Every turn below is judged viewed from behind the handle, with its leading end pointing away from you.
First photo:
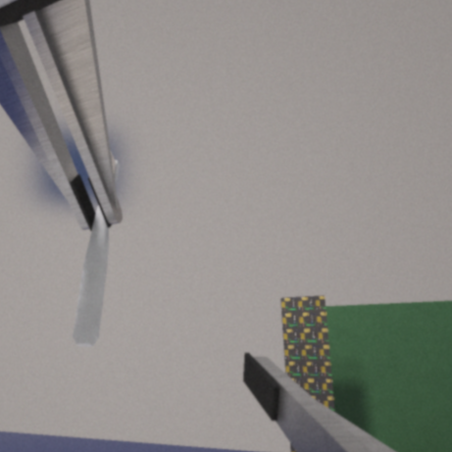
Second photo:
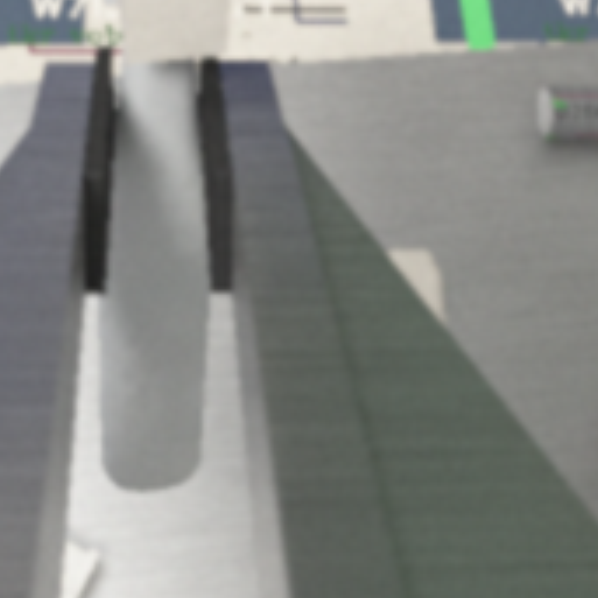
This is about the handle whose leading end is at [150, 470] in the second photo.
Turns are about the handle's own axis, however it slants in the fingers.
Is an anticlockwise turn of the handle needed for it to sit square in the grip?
No

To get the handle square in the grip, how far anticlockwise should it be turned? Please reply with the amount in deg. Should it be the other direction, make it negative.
-7
